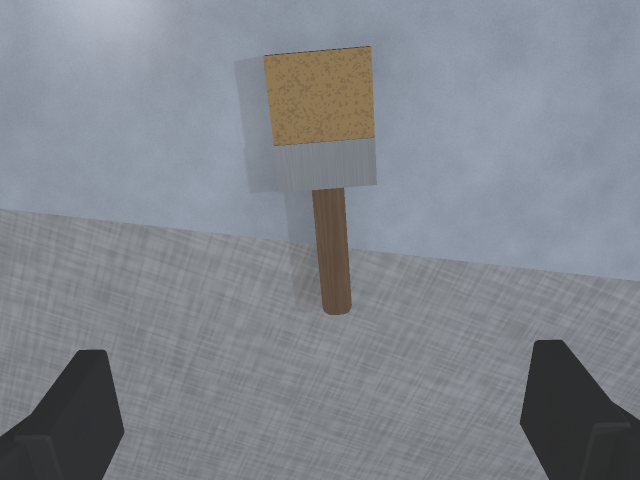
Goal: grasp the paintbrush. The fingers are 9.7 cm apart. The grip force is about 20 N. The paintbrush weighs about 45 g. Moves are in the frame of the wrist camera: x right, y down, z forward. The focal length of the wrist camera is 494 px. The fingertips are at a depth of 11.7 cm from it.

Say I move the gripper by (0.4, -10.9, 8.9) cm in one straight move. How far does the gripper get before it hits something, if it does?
All the way

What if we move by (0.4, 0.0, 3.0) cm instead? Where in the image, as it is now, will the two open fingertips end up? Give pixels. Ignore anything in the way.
(173, 361) and (498, 354)

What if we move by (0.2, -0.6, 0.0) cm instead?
(123, 369) and (532, 360)

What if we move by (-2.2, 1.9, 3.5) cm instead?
(91, 419) and (405, 412)

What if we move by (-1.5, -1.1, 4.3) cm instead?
(124, 318) and (423, 312)
